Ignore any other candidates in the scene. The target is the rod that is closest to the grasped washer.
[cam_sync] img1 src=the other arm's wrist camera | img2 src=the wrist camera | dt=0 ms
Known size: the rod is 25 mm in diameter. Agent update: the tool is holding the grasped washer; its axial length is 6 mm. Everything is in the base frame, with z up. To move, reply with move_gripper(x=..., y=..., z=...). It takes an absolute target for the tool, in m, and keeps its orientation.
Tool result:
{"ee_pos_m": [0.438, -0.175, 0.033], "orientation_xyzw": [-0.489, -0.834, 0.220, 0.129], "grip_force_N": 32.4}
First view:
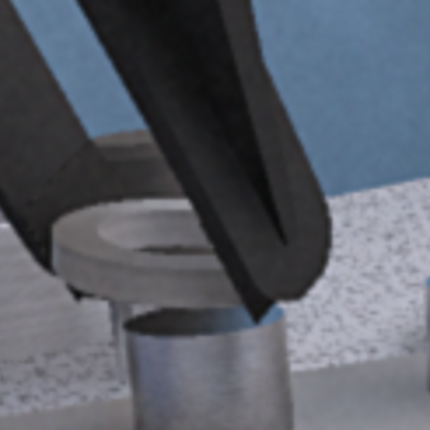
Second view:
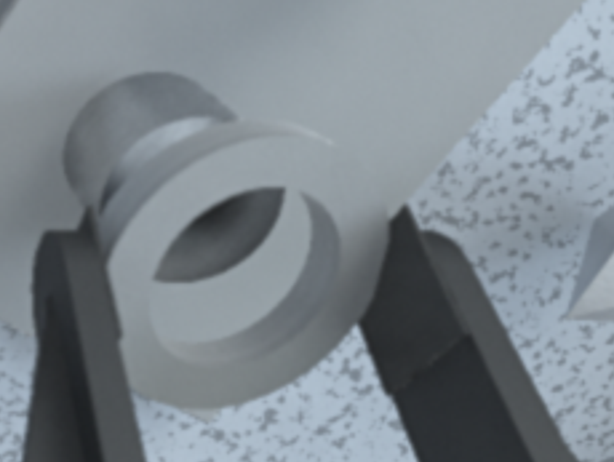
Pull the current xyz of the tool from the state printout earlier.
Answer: [0.438, -0.175, 0.033]
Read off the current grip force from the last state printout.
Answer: 32.4 N
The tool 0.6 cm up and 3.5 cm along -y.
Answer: move_gripper(x=0.438, y=-0.210, z=0.039)
